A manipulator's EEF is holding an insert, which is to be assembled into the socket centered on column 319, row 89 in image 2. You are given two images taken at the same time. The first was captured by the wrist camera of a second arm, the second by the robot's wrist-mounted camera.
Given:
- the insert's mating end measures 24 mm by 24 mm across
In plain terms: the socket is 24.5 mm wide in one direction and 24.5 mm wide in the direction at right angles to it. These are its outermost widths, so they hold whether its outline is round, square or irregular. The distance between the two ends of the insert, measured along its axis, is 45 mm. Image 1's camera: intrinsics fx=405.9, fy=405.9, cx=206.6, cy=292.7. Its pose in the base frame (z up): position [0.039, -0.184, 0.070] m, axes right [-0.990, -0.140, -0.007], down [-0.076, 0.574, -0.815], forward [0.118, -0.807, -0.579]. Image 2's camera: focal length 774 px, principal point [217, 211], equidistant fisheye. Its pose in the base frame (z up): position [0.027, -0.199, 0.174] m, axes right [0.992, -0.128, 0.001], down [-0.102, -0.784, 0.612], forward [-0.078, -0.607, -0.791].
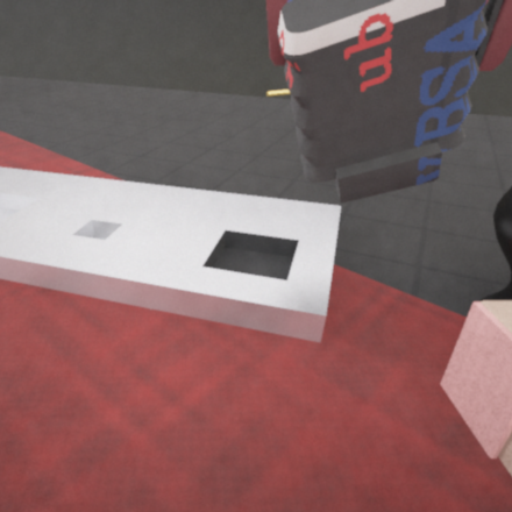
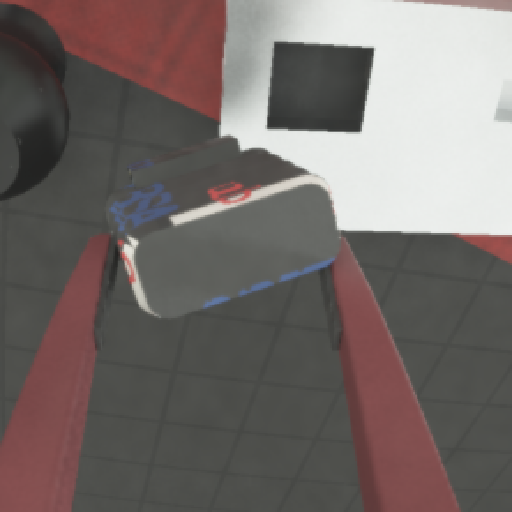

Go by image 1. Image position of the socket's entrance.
[253, 252]
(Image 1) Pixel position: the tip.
[376, 164]
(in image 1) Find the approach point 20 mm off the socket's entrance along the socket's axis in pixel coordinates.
[257, 188]
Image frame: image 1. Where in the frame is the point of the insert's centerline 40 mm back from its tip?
[376, 11]
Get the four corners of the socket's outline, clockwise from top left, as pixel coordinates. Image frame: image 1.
[225, 229], [299, 240], [287, 280], [201, 266]
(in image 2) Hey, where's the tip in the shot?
[191, 199]
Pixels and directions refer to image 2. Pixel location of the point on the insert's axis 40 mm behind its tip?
[233, 243]
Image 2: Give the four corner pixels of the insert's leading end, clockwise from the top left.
[129, 166], [225, 137], [250, 229], [157, 260]
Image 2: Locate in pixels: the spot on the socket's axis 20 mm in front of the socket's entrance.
[329, 132]
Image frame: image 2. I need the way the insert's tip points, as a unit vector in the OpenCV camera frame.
[-0.22, -0.22, 0.95]
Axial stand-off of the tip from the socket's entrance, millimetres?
24 mm
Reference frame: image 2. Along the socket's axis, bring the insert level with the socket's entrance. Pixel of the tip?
[194, 141]
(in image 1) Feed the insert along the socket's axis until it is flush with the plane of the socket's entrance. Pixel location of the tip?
[358, 241]
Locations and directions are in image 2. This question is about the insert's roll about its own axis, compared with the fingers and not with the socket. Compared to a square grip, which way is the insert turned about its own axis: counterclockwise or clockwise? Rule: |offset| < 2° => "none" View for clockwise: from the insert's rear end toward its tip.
Counterclockwise
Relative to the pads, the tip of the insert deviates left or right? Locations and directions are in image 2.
Left
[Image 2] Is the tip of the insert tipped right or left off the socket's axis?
Left
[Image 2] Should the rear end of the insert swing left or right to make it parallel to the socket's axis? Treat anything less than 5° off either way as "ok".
Left
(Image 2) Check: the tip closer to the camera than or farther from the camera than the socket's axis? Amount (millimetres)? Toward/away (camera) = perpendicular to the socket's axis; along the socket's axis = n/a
Farther, 12 mm
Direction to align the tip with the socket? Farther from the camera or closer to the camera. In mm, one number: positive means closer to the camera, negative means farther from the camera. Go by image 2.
+12
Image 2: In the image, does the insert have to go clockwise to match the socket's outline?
Yes.
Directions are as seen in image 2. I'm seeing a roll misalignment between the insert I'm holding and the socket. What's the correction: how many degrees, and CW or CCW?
14.7° CW
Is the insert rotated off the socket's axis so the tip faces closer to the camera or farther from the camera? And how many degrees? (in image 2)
Farther, 23.7°
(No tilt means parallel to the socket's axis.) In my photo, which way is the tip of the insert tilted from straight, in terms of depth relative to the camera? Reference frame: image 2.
Away from the camera
